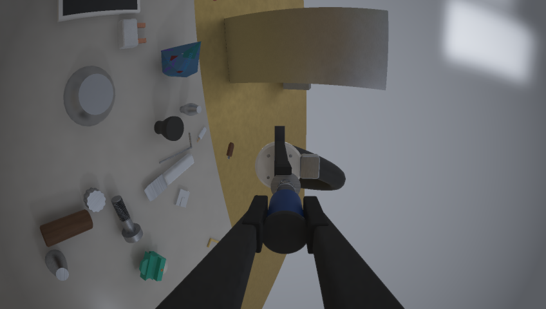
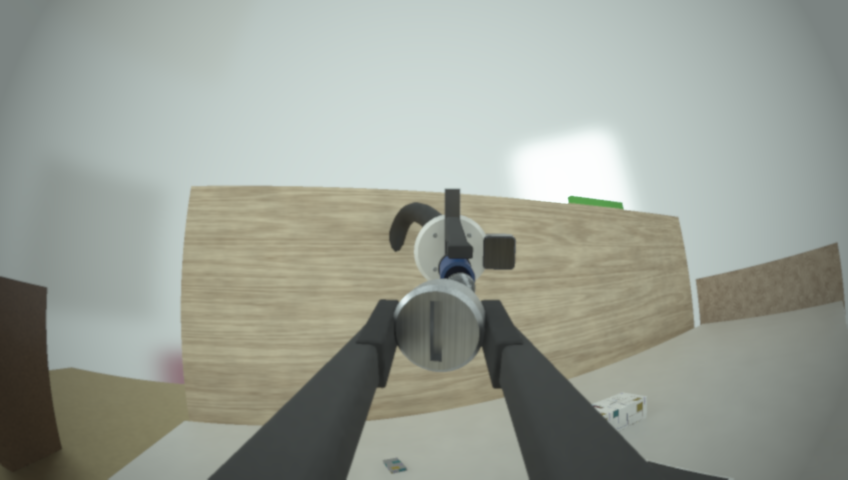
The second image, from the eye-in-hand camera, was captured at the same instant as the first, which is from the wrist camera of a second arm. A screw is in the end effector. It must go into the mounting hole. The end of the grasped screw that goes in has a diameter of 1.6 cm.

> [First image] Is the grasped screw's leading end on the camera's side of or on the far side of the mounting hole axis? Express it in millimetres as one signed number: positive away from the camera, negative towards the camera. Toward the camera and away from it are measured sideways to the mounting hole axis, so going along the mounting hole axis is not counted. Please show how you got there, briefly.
Tip at [285, 193], mounting hole at [285, 204]
Gap along the axis ≈ 23.1 mm
Pushed straight in, it lands at [285, 204]
Its miss has a component of 0.0 px away from the camera
Scale that way ≈ 1.43 px/mm
Offset = 0.0 / 1.43 = 0.0 mm
Final answer: 0.0

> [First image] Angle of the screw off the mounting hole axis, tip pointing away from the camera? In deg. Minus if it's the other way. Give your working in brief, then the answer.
Tip at [285, 193]
50 mm back along its center line: [285, 187]
If it were straight, that would be at [285, 178]
The difference has a component of 8.8 px away from the camera
At about 0.97 px/mm, that's 8.8 / 0.97 = 9.1 mm
Its back end leans asin(9.1 / 50) = 10° that way, so its tip points towards the camera
Final answer: -10

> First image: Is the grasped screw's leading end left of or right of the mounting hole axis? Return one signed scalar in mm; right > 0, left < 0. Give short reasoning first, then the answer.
Tip at [285, 193], mounting hole at [285, 204]
Gap along the axis ≈ 23.1 mm
Pushed straight in, it lands at [285, 204]
Its miss has a component of 0.1 px right
Scale that way ≈ 1.54 px/mm
Offset = 0.1 / 1.54 = 0.1 mm
Final answer: 0.1

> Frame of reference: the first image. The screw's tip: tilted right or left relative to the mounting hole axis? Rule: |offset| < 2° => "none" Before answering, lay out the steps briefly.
Tip at [285, 193]
50 mm back along its center line: [285, 187]
If it were straight, that would be at [285, 178]
The difference has a component of 0.1 px left
At about 1.01 px/mm, that's 0.1 / 1.01 = 0.1 mm
Its back end leans asin(0.1 / 50) = 0° that way
Final answer: none
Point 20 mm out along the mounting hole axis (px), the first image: [285, 194]
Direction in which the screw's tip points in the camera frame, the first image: [-0.06, -0.06, -1.00]
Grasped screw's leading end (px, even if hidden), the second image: [460, 288]
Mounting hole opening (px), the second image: [457, 279]
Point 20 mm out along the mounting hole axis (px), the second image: [460, 286]
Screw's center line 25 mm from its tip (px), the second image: [453, 300]
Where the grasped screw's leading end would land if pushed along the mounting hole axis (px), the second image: [457, 279]

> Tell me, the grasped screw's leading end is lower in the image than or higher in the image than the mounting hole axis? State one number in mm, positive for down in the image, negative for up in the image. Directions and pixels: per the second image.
-0.1
